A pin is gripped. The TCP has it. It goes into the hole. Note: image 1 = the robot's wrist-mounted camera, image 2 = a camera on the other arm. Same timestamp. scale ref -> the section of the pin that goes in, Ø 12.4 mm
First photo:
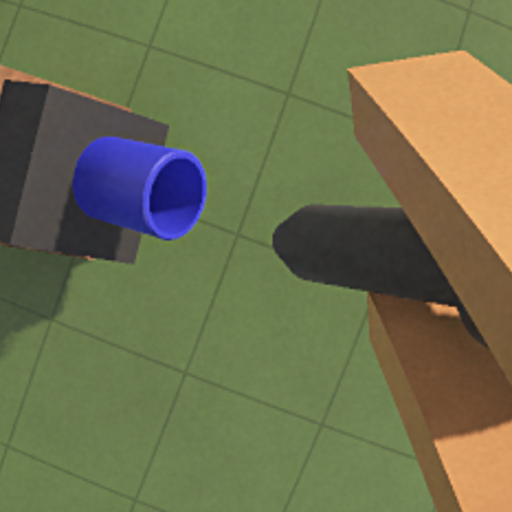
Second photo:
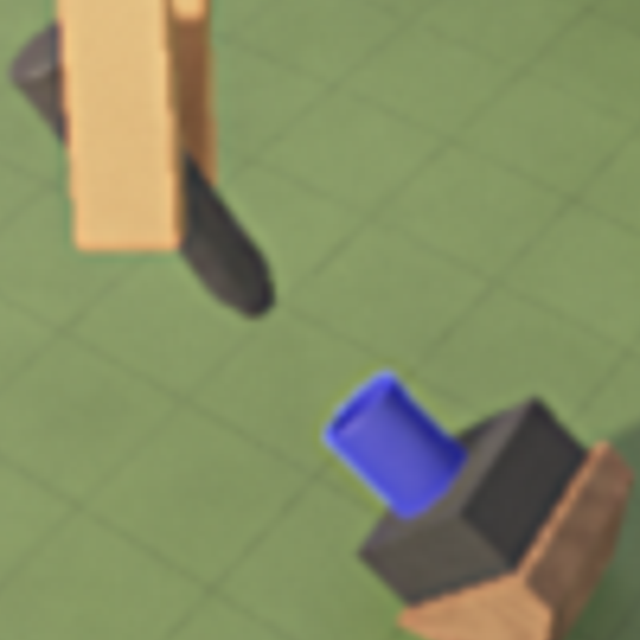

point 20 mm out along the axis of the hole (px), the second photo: x=280, y=330
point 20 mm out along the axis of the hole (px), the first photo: x=260, y=217
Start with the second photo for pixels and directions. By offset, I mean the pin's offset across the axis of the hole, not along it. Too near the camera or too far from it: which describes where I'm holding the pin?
Too far from it.
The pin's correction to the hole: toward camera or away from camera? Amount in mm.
Toward camera, 4 mm.
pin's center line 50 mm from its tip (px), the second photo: x=105, y=102
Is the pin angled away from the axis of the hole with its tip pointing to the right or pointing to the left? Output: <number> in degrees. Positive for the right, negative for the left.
-8
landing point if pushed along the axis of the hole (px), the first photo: x=182, y=211
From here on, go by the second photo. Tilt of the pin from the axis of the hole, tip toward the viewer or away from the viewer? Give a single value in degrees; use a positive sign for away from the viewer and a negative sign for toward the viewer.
+21
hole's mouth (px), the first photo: x=177, y=196
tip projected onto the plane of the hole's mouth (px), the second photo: x=356, y=401
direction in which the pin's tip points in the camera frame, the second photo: [0.55, 0.59, 0.60]
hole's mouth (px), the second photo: x=357, y=406
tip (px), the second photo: x=261, y=307
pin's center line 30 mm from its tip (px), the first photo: x=408, y=253
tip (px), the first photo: x=287, y=240
